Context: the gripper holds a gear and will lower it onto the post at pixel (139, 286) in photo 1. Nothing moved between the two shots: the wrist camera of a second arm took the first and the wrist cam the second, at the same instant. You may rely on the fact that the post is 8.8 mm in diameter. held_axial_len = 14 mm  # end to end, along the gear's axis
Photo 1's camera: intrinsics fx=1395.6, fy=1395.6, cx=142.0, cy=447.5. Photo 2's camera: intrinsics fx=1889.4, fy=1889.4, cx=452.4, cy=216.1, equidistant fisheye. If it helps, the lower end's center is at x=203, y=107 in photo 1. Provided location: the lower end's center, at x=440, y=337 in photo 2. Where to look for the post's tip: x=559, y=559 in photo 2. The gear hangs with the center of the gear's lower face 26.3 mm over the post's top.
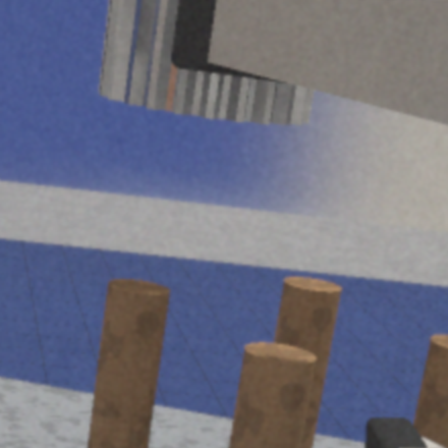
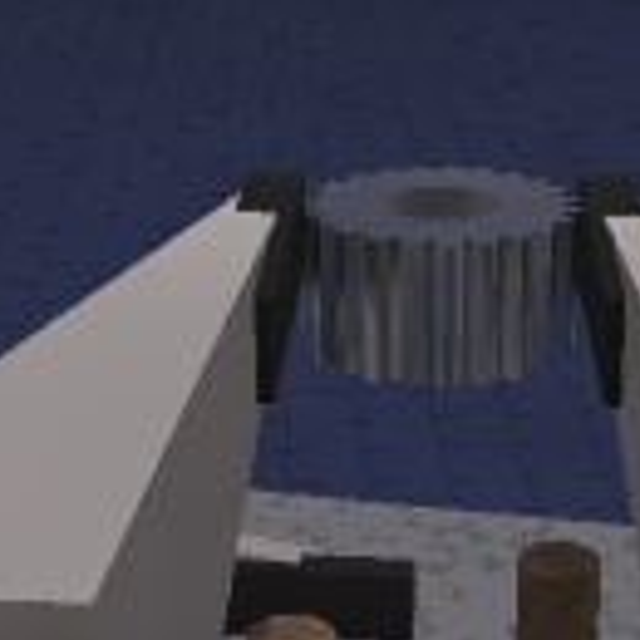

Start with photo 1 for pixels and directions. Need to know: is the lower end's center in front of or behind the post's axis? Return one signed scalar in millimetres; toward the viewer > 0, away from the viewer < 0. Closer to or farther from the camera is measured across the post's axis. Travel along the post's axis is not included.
12
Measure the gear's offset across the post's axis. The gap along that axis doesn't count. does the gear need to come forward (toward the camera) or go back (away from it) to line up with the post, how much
back, 12 mm
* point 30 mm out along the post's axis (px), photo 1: x=168, y=64
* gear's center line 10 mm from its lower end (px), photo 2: x=441, y=239
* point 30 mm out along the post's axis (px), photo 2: x=568, y=287
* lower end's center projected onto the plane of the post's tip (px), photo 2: x=438, y=579
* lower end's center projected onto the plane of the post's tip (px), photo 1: x=174, y=312
